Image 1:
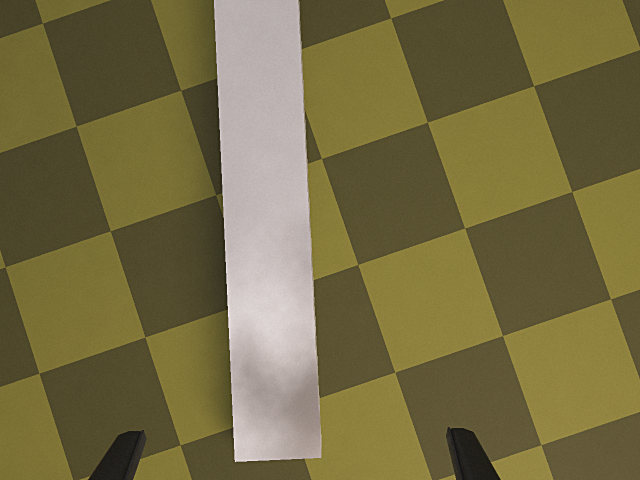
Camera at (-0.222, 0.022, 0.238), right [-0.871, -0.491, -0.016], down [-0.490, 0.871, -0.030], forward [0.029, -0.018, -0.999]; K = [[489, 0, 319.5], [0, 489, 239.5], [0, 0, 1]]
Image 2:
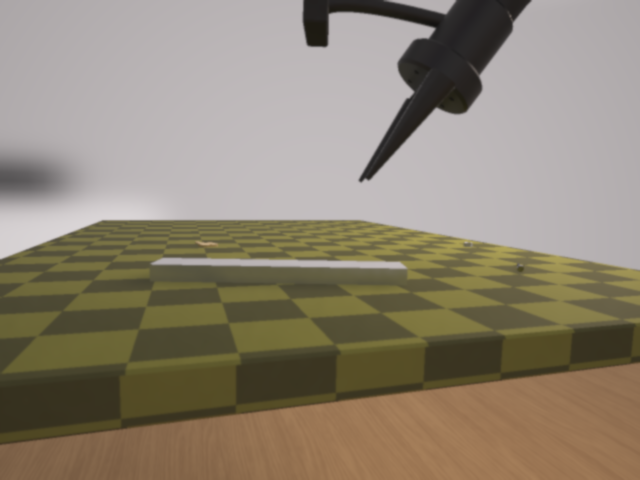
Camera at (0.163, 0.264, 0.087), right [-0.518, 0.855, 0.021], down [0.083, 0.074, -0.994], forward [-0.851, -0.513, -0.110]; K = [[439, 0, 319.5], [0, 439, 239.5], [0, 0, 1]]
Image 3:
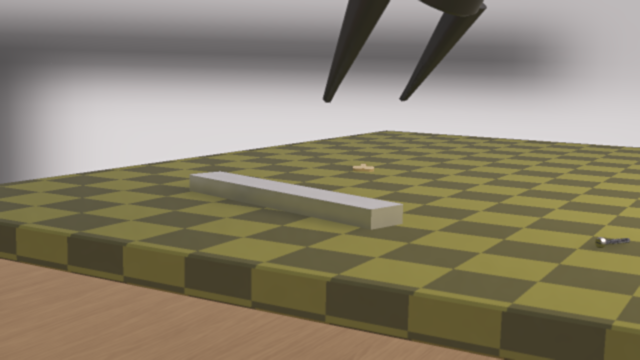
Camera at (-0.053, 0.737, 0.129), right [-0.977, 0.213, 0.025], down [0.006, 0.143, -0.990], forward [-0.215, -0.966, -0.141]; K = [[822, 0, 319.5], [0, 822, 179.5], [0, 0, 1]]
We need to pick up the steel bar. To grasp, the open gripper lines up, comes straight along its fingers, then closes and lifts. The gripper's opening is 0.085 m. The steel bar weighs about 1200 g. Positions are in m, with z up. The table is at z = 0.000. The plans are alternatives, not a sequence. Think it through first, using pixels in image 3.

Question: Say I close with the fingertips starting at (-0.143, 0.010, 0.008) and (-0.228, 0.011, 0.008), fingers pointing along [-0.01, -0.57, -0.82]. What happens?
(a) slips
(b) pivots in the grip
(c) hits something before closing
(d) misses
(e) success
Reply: Open fingertips: (242, 197) and (334, 196)
Their height above the table: 0.008 m
Way in: clear.
The fingers overlap it by 0.012 m from their tips.
They meet a corner or a slope.
That's too steep for friction to hold.
Answer: a

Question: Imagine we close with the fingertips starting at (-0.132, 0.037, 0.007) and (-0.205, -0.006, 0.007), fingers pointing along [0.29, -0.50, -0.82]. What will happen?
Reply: Open fingertips: (232, 203) and (305, 194)
Their height above the table: 0.007 m
Way in: clear.
The fingers overlap it by 0.013 m from their tips.
Width at the pads: 0.039 m
Once gripped, the pads press on it head-on.
Weight: about 1200 g
Center of mass: (285, 196)
The pads can hold that.
Answer: It's held firmly, and lifts cleanly.

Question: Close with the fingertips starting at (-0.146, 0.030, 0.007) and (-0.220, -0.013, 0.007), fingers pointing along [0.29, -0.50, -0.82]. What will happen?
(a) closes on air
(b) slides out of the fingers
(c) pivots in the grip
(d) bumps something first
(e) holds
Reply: Open fingertips: (248, 201) and (319, 193)
Their height above the table: 0.007 m
Way in: clear.
The fingers overlap it by 0.013 m from their tips.
Width at the pads: 0.039 m
Once gripped, the pads press on it head-on.
Weight: about 1200 g
Center of mass: (285, 196)
The pads can hold that.
Answer: e
